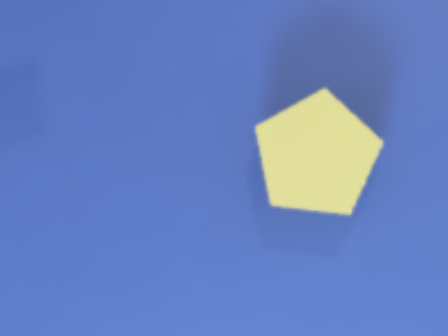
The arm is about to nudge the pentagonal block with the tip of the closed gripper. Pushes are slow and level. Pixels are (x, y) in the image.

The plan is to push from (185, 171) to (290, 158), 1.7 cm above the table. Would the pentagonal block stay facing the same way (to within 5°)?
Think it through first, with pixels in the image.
In the image, it goes mostly right.
The center of mass is at (317, 157).
The push's line passes through the center of mass.
Pushing right, through the center of mass, slides it with almost no turn.
Answer: Yes
